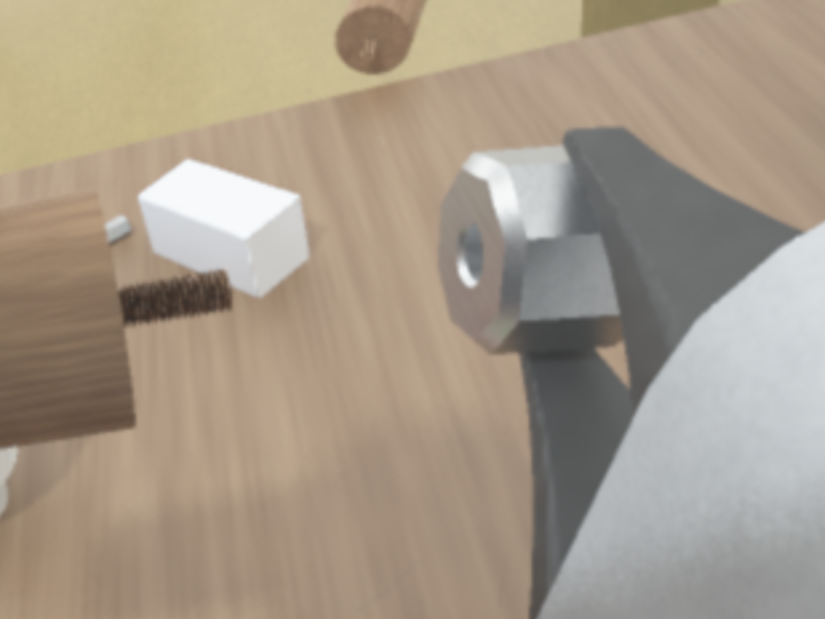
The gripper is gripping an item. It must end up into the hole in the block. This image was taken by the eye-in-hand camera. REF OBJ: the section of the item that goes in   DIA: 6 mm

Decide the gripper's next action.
Swing the item's back end 6° up in the image, pivoting on its tip. Move the item 2.5 mm up in the image and 3.8 mm towards the camera. Then slide it straight in.
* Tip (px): (227, 289)
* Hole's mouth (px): (469, 253)
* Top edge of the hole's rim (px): (468, 224)
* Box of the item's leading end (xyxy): [222, 267, 233, 311]
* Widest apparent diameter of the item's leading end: 44 px
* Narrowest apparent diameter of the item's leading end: 7 px
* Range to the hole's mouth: 13.7 cm

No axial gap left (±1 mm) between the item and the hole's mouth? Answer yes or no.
No
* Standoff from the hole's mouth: 29.5 mm
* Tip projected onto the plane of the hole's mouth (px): (458, 273)
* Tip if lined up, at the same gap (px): (231, 269)
